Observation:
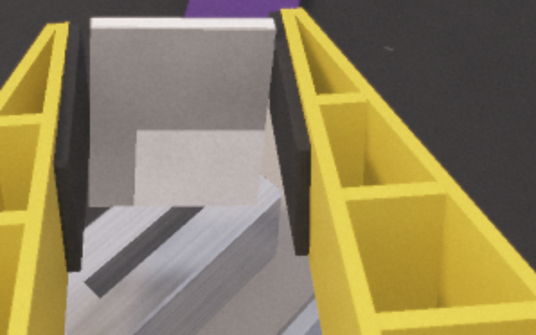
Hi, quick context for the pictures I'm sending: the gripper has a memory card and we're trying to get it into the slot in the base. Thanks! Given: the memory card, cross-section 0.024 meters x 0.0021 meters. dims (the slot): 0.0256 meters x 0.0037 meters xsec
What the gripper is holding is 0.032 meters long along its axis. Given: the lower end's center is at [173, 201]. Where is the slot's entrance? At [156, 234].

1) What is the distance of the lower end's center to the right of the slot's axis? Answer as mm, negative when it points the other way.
2
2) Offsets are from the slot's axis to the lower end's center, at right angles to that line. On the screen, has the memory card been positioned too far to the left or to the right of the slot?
It has been positioned too far to the right.
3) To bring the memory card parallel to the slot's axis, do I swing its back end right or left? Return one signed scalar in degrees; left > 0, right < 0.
2
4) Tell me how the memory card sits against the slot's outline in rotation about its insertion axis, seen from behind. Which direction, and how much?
Clockwise, 43 degrees
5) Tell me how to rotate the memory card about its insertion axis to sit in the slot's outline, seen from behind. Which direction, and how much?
Counterclockwise, 43 degrees
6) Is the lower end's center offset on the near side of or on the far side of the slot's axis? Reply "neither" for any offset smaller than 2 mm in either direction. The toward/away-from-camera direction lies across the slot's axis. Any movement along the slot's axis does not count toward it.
neither
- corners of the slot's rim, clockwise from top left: [83, 282], [206, 177], [223, 190], [100, 298]
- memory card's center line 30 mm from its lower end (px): [182, 34]
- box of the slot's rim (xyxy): [83, 177, 223, 298]
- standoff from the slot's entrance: 8 mm
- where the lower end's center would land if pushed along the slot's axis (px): [172, 240]
